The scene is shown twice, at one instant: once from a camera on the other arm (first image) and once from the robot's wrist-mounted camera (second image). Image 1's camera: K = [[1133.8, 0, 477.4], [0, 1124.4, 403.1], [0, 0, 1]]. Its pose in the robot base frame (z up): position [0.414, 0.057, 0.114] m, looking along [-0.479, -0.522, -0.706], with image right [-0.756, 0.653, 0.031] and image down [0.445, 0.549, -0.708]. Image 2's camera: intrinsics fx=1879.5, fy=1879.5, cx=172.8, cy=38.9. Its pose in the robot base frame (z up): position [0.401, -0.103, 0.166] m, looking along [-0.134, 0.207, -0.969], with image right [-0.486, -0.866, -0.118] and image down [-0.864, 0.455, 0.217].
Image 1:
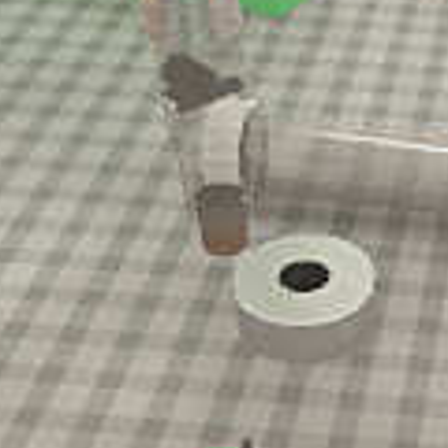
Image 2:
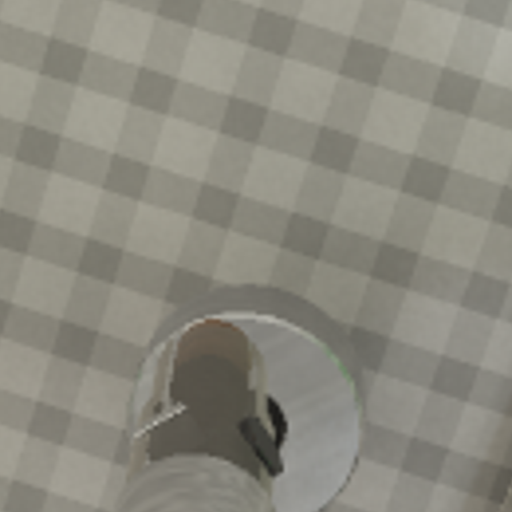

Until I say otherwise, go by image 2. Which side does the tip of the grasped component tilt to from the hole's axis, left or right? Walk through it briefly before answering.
Tip at (213,353)
20 mm back along its center line: (202,457)
If it were straight, that would be at (187,455)
The difference has a component of 14.8 px right
At about 13.44 px/mm, that's 14.8 / 13.44 = 1.1 mm
Its tail end leans asin(1.1 / 20) = 3° that way, so its tip points left
Answer: Left
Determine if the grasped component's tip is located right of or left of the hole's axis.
Left
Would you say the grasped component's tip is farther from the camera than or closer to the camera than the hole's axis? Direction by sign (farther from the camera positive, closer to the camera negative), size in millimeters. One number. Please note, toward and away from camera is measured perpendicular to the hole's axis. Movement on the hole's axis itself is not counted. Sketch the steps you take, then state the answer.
Image 2: tip at (213,353), hole at (244,426)
Image 1: tip at (226,244), hole at (304,276)
Let g be the gap along the axis, d the offset away from image 2's camera, and s the offset to the right in image 2
s ≈ -4.0 mm
In image 2 it looks -5.4 mm out along the axis: 0.42 g + 0.91 d + 0.03 s = -5.4
In image 1 it looks 5.3 mm out along the axis: 0.79 g - 0.1 d + 0.61 s = 5.3
Solving: g = 8.6 mm, d = -9.8 mm
Answer: -9.8
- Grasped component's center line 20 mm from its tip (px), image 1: (207,113)
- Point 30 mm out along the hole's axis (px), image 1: (286,94)
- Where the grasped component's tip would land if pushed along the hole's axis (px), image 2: (223,317)
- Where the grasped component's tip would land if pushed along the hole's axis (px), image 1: (233,291)
